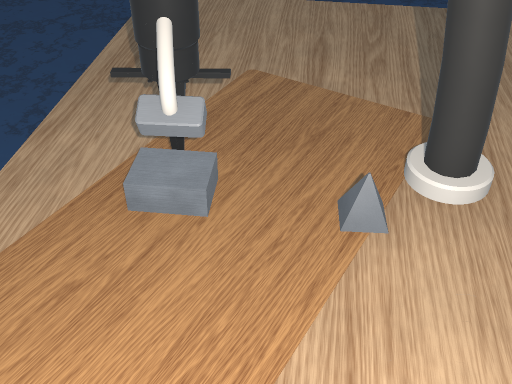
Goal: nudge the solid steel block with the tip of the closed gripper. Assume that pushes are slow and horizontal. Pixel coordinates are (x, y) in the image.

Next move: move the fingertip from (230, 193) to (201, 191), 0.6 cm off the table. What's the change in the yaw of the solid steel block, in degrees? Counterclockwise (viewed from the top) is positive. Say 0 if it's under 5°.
0
